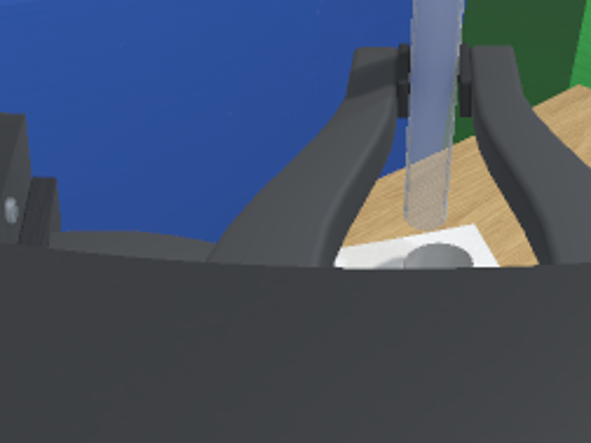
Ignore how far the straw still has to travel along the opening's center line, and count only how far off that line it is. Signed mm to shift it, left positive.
-2.4 mm

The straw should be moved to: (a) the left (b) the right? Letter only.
b

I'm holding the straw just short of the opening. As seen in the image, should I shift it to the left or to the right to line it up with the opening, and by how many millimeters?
To the right, 2.4 mm

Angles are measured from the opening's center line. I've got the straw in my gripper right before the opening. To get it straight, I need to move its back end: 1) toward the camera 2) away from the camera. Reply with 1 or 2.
2

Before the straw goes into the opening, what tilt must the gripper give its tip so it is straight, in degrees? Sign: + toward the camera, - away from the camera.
+6°

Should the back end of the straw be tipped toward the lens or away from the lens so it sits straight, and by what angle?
Away from the lens, 6°

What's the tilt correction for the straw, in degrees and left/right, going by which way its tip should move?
3° right

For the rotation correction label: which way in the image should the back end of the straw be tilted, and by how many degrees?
Left, 3°
